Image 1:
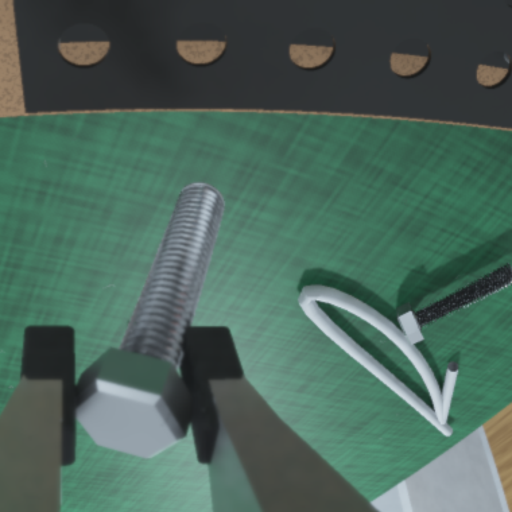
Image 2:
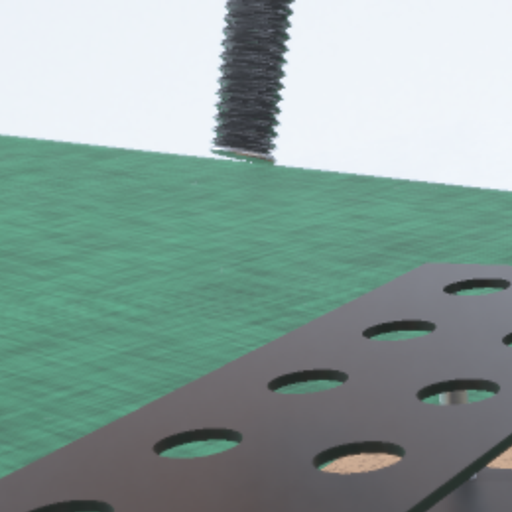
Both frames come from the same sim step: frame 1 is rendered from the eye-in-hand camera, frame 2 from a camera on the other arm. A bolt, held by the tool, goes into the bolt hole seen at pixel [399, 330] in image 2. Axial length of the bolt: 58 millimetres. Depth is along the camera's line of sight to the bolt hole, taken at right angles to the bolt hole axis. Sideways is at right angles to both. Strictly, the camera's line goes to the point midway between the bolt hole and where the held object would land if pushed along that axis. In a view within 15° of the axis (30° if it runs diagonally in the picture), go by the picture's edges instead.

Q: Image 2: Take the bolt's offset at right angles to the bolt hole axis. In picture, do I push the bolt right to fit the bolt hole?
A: Yes

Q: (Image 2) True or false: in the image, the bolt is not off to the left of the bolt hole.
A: False

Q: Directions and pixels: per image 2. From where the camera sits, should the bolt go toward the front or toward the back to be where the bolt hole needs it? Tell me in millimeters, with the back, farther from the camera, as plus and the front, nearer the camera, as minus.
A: -14.9 mm

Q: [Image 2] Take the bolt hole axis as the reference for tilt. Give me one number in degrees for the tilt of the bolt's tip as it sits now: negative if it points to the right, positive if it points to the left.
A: +15.3°

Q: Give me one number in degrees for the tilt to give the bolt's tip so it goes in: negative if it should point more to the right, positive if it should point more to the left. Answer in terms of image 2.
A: -15.3°

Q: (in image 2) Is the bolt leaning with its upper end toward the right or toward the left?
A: Its upper end is leaning toward the right.

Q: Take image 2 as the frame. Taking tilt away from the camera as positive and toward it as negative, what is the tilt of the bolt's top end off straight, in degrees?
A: +13.7°

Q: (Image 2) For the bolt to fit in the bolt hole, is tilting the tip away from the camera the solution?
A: Yes

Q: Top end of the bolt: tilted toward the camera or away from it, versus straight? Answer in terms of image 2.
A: Away
